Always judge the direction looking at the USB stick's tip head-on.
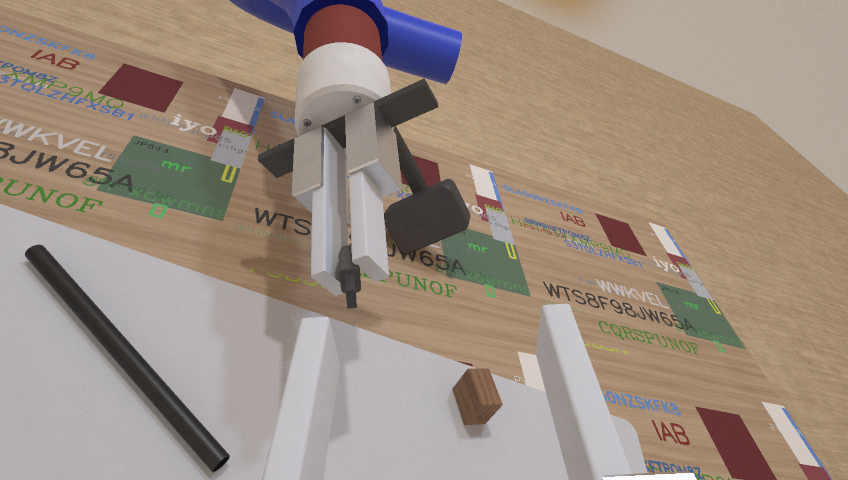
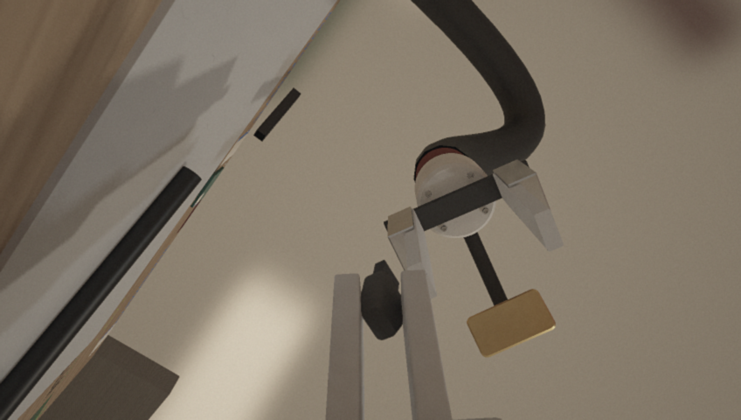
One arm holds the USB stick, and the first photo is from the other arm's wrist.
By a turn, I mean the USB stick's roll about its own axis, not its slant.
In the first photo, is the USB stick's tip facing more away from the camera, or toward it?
toward
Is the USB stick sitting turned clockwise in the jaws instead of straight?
yes
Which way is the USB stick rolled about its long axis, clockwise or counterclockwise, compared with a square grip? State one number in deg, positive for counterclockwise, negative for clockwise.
-27.0
